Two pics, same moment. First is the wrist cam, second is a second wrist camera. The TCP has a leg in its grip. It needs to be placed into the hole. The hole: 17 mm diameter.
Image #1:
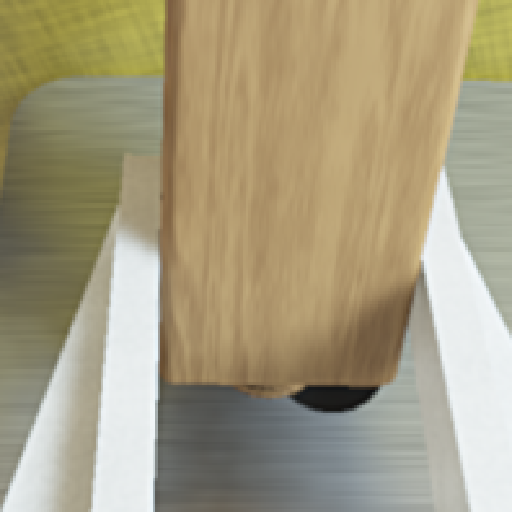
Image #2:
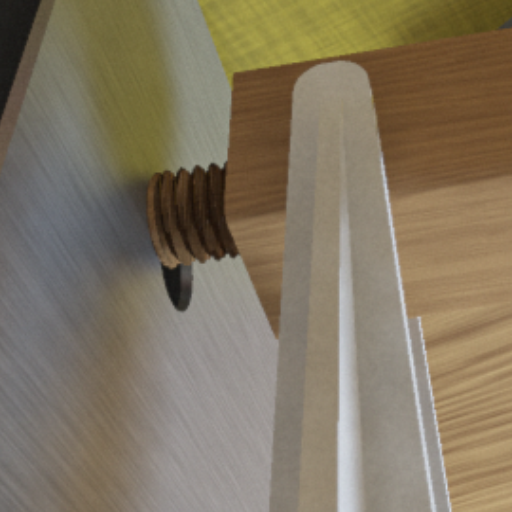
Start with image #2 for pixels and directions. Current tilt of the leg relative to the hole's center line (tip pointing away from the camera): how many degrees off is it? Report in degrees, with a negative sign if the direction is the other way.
-1.1

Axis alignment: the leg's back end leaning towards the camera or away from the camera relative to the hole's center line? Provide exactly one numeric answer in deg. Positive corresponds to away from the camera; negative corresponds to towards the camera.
1.1

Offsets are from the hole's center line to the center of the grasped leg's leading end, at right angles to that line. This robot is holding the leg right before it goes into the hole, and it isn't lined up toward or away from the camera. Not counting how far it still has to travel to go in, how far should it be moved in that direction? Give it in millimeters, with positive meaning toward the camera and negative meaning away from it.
-6.2 mm
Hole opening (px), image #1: (328, 363)
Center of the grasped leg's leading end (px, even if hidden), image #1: (266, 356)
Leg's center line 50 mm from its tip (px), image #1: (293, 106)
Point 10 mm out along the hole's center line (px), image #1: (334, 323)
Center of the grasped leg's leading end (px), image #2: (161, 220)
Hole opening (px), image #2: (176, 261)
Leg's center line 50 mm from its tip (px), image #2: (470, 171)
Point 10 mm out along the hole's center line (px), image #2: (234, 252)
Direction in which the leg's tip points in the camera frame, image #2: [-0.98, 0.16, 0.12]
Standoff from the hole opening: 0.3 mm
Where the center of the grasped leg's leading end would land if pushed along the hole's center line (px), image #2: (159, 220)
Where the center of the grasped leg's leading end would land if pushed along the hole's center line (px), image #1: (266, 357)
